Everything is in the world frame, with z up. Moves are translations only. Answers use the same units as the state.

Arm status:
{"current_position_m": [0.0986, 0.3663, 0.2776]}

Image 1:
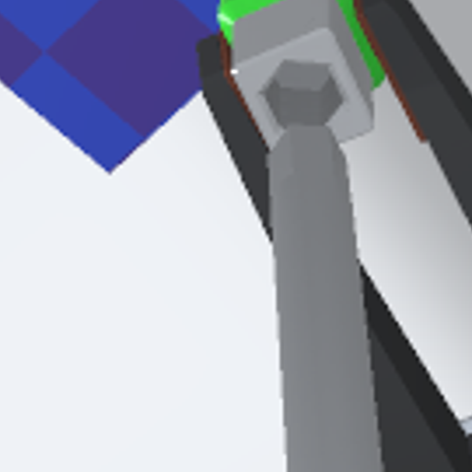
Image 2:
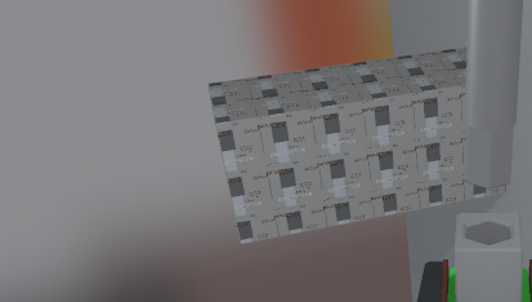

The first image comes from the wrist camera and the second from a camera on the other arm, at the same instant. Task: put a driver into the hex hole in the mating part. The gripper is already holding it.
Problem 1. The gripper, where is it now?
[0.0986, 0.3663, 0.2776]
